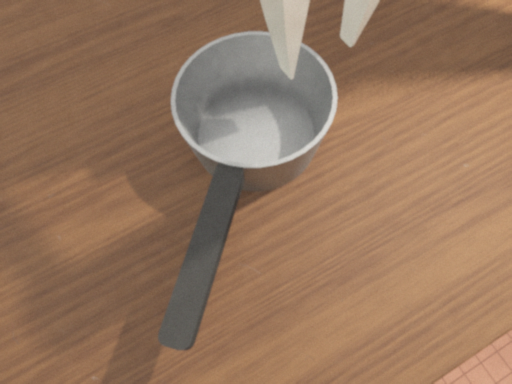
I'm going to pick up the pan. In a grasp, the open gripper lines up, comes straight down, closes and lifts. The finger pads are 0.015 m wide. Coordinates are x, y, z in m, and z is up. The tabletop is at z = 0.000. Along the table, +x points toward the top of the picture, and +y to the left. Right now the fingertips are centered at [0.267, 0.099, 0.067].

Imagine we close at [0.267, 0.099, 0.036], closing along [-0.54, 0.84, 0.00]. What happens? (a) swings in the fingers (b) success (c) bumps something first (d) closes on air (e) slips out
b

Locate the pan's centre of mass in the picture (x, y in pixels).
[252, 128]
